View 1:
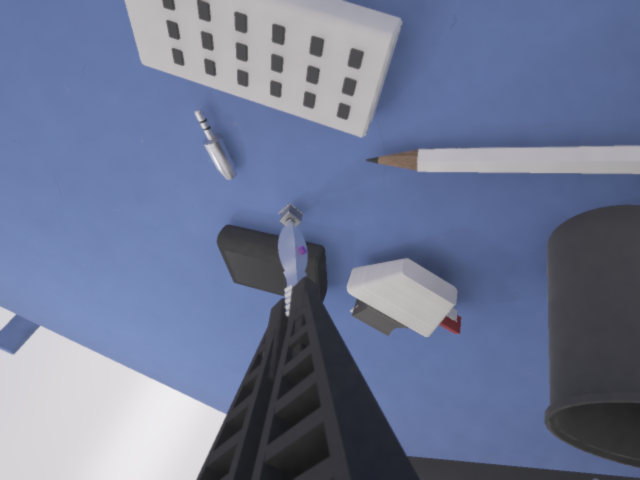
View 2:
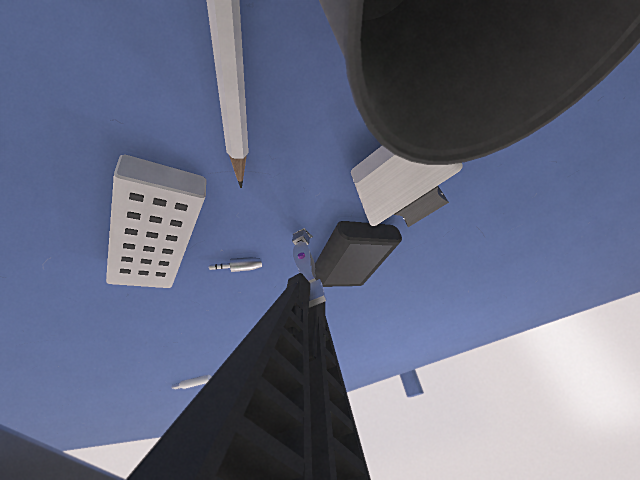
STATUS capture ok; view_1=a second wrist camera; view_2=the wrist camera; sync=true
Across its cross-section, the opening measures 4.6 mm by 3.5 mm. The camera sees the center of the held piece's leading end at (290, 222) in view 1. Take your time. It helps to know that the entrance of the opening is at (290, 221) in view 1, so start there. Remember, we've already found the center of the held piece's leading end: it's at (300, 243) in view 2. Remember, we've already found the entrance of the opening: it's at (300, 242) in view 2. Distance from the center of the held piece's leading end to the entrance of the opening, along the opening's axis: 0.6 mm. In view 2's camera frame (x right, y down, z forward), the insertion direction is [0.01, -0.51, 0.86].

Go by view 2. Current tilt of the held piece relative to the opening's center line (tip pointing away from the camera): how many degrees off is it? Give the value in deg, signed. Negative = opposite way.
7
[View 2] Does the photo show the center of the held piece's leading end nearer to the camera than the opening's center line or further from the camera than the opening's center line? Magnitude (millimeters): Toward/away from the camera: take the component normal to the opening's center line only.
0.0 mm
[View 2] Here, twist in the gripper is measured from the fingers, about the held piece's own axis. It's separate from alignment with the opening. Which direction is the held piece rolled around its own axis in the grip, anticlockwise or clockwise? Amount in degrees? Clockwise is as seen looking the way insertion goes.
Can't tell exactly from this view: somewhere between 19° clockwise and 15° anticlockwise. A closer look or another angle would help.
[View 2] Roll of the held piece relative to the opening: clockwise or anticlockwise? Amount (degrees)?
Can't tell exactly from this view: somewhere between 32° clockwise and 1° anticlockwise. I'd look again from closer, or from another side.
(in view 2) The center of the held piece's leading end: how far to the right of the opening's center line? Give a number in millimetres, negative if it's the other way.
0.0
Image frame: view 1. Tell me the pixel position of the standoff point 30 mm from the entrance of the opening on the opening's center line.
(284, 253)
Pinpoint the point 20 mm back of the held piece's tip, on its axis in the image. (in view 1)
(292, 247)
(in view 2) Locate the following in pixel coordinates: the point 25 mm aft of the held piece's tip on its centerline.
(304, 262)
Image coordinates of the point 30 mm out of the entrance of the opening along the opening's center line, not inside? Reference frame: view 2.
(295, 270)
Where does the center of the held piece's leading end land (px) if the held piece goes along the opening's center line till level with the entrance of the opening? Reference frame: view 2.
(300, 242)
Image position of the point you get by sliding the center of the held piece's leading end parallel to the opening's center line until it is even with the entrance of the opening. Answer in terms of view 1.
(290, 221)
